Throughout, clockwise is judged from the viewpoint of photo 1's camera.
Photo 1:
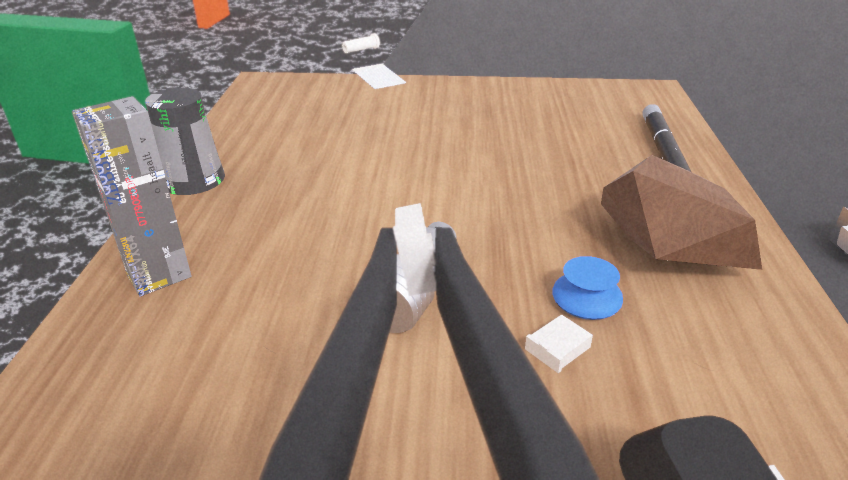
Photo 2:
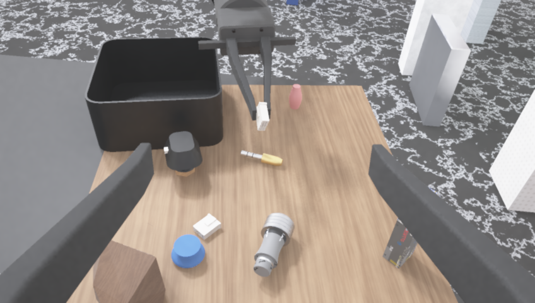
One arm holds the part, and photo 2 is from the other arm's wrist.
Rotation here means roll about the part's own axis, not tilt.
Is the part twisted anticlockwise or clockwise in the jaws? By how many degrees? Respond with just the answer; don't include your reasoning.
Anticlockwise, 12°
